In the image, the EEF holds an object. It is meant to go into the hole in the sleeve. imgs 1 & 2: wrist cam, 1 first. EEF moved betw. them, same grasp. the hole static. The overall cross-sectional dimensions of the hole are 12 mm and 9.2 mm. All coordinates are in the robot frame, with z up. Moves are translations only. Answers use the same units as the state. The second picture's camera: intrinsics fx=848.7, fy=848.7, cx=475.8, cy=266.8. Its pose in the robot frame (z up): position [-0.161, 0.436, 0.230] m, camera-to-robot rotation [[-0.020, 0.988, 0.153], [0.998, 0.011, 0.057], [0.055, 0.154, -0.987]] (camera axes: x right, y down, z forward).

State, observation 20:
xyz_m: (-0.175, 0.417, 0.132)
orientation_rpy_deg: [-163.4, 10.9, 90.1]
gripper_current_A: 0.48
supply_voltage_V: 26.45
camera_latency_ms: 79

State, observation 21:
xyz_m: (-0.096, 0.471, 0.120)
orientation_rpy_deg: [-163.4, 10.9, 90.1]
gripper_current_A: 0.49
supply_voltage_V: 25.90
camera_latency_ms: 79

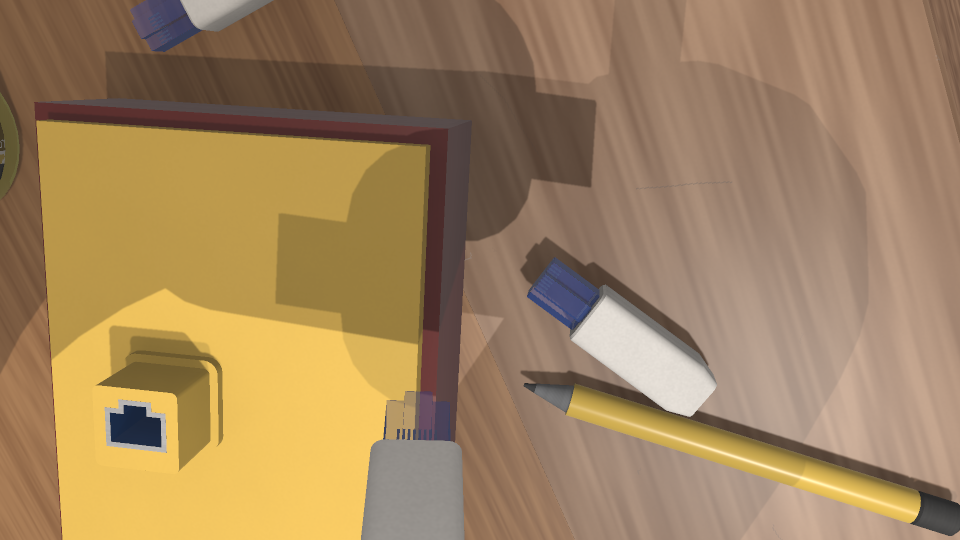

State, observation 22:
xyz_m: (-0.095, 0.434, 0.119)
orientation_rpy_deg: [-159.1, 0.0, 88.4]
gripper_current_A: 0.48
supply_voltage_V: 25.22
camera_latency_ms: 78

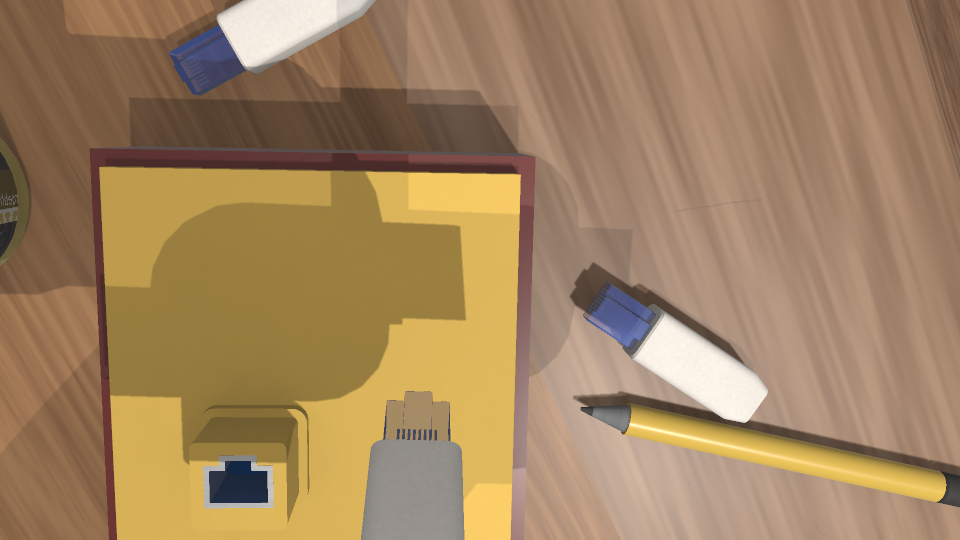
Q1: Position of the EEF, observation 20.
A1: (-0.175, 0.417, 0.132)
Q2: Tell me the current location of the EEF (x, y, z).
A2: (-0.095, 0.434, 0.119)
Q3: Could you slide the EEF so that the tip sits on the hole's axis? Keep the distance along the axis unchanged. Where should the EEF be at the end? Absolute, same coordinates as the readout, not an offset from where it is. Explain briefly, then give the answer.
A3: Now at (-0.095, 0.434, 0.119)
Move by (0.022, -0.037, 0.000)
x: -0.095 + 0.022 = -0.073
y: 0.434 - 0.037 = 0.397
z: 0.119 + 0.000 = 0.119
Answer: (-0.073, 0.397, 0.119)
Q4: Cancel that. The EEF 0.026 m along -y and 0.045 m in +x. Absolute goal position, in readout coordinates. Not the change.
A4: (-0.050, 0.408, 0.119)
